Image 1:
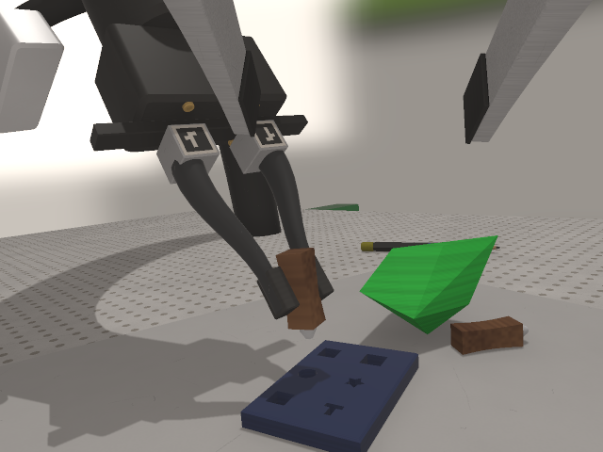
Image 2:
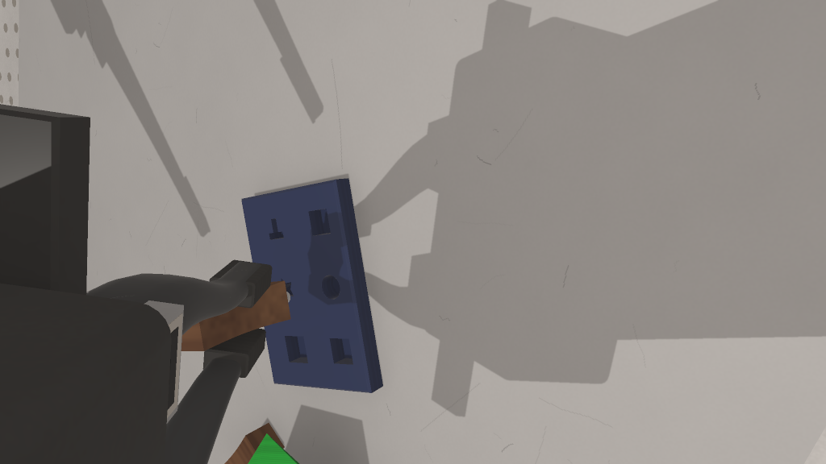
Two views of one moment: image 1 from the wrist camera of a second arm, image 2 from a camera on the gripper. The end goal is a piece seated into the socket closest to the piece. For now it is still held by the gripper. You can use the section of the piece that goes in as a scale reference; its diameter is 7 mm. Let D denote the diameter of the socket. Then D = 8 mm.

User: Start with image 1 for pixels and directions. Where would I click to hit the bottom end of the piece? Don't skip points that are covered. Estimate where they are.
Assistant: x=309, y=337
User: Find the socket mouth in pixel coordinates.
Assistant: x=307, y=373
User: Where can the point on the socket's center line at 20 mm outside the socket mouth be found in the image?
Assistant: x=303, y=327
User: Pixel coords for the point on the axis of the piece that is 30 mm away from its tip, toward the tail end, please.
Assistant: x=297, y=266
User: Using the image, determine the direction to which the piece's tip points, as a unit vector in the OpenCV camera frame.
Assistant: [0.16, 0.98, 0.11]
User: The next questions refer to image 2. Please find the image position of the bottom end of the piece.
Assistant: x=286, y=296
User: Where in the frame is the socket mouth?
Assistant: x=330, y=287
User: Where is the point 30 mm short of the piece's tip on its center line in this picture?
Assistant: x=205, y=321
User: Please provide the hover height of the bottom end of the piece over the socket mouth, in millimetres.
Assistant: 16 mm
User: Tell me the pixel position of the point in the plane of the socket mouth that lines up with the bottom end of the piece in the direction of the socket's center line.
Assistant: x=323, y=285
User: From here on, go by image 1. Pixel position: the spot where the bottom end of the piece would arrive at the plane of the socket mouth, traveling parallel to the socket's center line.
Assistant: x=312, y=375
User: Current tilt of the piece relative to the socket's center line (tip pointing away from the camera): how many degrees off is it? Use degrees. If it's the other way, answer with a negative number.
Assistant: -2
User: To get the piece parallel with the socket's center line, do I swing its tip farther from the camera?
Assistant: yes
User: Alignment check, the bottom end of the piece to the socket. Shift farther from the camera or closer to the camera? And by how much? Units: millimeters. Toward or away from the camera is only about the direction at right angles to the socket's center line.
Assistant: farther, 2 mm
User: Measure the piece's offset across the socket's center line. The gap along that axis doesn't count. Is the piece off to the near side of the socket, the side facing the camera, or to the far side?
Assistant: near
